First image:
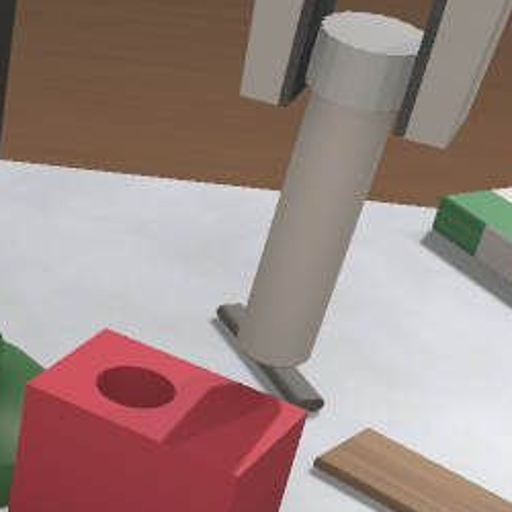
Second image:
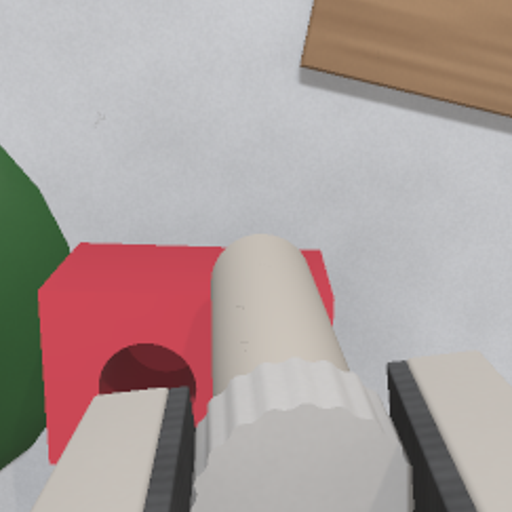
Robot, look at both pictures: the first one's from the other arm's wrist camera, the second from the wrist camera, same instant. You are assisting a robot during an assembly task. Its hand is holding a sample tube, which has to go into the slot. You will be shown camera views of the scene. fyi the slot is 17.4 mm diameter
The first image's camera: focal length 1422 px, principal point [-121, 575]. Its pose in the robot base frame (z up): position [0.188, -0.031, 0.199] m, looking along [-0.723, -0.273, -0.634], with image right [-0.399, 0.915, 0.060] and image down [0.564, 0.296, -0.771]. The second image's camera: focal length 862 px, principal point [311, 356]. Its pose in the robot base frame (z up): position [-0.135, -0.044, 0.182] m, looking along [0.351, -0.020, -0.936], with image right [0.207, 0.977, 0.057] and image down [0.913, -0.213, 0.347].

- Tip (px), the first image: [272, 349]
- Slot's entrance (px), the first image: [135, 386]
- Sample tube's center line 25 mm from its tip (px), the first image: [305, 247]
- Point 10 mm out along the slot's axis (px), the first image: [143, 346]
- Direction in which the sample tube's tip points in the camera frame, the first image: [-0.09, 0.73, 0.67]
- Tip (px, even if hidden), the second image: [260, 281]
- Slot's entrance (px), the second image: [147, 388]
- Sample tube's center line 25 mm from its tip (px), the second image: [271, 333]
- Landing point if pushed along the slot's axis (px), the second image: [260, 269]
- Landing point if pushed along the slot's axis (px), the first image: [264, 379]

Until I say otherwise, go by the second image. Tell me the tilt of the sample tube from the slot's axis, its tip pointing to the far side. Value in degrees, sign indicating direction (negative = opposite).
-1

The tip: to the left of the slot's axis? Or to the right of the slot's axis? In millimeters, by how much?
15.4 mm right

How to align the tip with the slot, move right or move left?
Left

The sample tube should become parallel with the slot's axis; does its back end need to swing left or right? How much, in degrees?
3° left

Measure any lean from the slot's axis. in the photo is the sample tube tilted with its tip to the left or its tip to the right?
left

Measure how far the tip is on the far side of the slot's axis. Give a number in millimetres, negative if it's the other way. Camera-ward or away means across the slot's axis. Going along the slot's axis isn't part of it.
-25.9

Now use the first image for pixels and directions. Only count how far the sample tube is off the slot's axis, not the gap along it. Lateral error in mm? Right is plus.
26.7 mm

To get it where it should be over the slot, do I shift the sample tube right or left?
left
